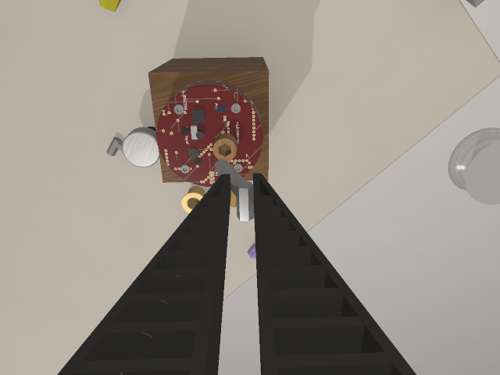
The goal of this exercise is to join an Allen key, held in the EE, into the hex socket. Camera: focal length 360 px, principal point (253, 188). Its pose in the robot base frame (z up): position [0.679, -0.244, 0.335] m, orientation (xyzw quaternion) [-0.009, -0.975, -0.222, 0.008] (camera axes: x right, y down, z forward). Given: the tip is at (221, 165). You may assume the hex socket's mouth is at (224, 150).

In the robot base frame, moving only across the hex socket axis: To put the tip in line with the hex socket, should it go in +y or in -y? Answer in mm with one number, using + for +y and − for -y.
2.9

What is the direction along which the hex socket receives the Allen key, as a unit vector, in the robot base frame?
[0.00, 0.00, -1.00]

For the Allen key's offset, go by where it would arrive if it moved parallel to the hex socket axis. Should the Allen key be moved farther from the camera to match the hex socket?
Yes

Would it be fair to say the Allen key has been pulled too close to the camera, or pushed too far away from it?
pulled

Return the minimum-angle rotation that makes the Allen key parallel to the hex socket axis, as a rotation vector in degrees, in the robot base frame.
[1, 21, 0]

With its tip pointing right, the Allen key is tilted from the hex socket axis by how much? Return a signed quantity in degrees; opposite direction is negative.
-20

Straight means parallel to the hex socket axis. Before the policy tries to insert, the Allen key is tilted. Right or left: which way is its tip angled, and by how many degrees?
Left, 20 degrees
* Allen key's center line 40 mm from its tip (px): (247, 196)
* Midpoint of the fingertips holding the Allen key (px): (241, 183)
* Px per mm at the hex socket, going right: 1.6
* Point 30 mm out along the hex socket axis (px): (222, 168)
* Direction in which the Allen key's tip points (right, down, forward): [-0.37, -0.41, 0.83]
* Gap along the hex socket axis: 33.1 mm
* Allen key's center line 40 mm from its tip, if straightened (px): (215, 199)
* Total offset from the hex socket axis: 2.9 mm
